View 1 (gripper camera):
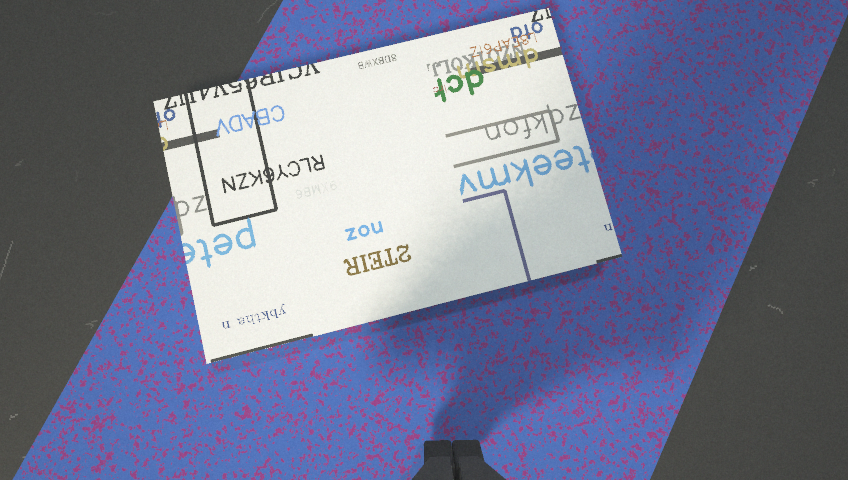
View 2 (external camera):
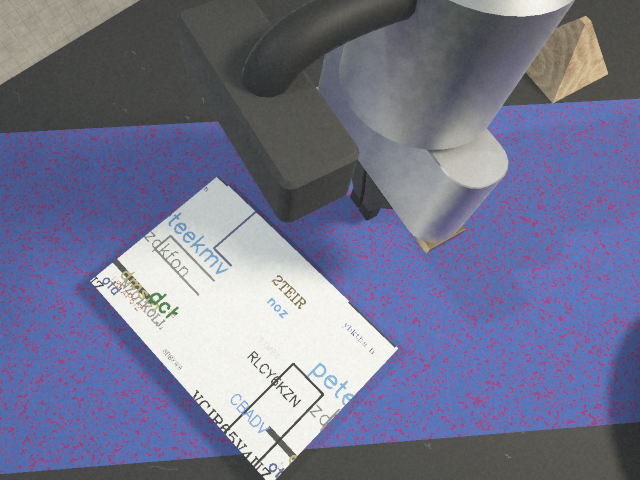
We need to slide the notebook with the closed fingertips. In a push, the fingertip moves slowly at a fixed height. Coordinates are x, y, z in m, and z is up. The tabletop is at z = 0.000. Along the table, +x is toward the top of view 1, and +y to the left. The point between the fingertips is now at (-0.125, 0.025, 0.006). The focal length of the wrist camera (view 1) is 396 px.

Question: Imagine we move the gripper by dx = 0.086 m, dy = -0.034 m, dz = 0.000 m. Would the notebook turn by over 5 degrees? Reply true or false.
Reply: true
